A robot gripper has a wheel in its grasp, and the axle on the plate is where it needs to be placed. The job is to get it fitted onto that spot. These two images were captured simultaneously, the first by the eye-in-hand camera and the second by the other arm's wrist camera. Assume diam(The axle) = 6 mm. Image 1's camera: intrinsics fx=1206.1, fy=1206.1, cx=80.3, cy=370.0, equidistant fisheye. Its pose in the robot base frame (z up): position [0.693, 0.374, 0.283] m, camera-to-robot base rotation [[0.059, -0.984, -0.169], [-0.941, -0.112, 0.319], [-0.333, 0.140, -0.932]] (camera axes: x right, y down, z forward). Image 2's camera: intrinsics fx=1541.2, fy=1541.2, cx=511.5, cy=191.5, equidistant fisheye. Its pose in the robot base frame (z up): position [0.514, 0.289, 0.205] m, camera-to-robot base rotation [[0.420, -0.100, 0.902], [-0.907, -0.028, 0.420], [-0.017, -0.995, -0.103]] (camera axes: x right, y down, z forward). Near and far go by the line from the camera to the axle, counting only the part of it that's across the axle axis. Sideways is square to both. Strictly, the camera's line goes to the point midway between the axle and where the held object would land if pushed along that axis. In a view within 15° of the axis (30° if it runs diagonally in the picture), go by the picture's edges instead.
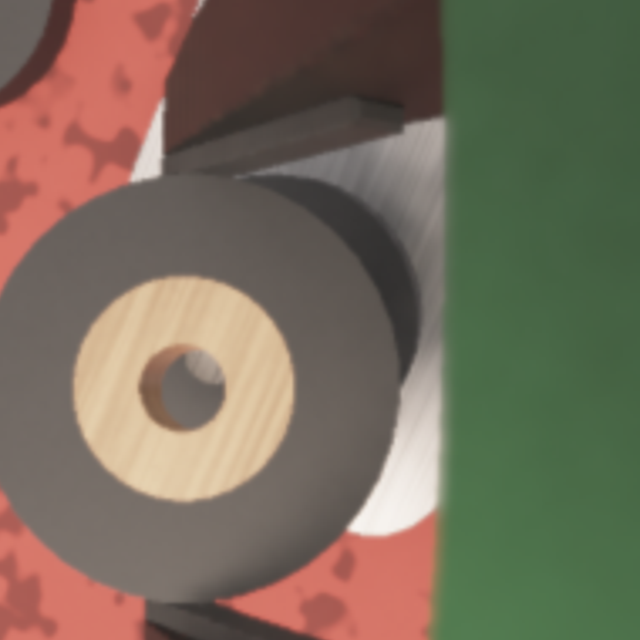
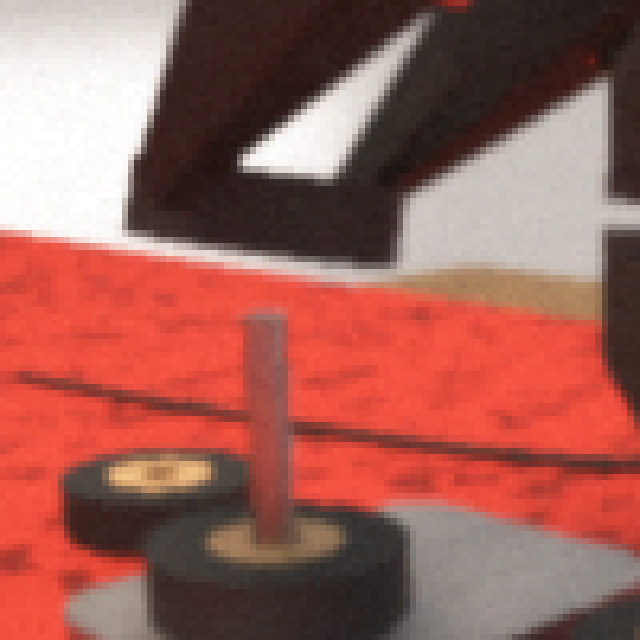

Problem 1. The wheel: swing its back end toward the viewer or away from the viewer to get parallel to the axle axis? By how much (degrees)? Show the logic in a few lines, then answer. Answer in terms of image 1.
Leading end at [200, 389]
10 mm back along its center line: [182, 388]
If it were straight, that would be at [171, 408]
The difference has a component of 19.1 px toward the viewer
At about 11.58 px/mm, that's 19.1 / 11.58 = 1.6 mm
Its back end leans asin(1.6 / 10) = 9° that way, so its leading end points away from the viewer
Final answer: away, 9°

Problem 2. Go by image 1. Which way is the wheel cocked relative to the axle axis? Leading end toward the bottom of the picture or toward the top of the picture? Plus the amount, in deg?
down, 6°
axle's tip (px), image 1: [214, 352]
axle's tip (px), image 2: [264, 314]
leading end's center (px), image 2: [258, 252]
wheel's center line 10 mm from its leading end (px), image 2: [268, 173]
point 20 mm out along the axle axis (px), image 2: [258, 159]
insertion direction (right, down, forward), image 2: [0.02, 0.99, 0.10]
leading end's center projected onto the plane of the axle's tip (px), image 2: [260, 318]
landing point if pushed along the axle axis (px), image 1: [221, 376]

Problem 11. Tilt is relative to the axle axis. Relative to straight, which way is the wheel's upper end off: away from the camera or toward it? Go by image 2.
Its upper end is off away from the camera.

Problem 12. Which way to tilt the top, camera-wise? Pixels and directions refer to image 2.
Toward the camera.
